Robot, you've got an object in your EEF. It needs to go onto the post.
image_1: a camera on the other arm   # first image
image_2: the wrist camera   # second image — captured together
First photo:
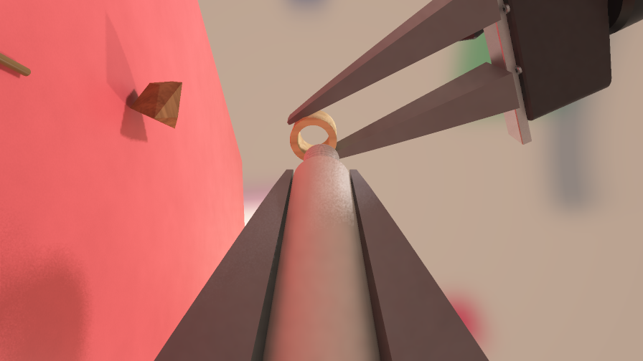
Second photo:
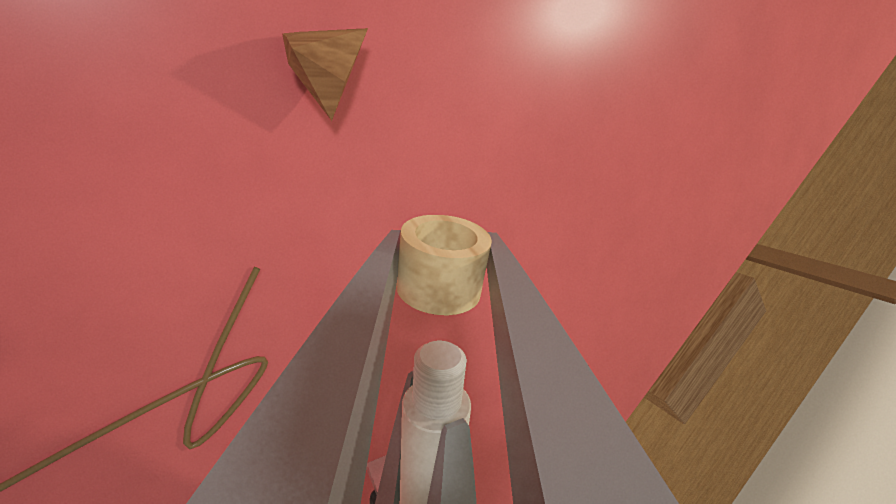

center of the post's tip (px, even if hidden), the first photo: (321,158)
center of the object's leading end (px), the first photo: (313,141)
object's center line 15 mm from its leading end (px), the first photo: (314,133)
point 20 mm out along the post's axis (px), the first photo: (321,144)
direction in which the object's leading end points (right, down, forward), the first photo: [-0.03, 0.44, -0.90]
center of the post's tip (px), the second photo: (440,354)
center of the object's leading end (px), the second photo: (438,289)
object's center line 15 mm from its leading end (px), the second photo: (444,251)
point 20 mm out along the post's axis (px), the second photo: (444,310)
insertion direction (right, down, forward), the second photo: [-0.07, 0.87, 0.49]
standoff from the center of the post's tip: 0.0253 m
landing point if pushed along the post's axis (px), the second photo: (434,345)
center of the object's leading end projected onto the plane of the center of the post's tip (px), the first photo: (312,158)

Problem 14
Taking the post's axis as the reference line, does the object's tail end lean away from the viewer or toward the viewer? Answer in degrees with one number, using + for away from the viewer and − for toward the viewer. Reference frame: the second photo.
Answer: 0

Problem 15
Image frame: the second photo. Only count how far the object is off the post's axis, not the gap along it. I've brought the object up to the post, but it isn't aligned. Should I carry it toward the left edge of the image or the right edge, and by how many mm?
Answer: The right edge, 2.5 mm

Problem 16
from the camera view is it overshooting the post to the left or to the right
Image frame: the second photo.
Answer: to the left

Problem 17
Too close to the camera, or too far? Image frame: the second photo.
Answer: Too far.
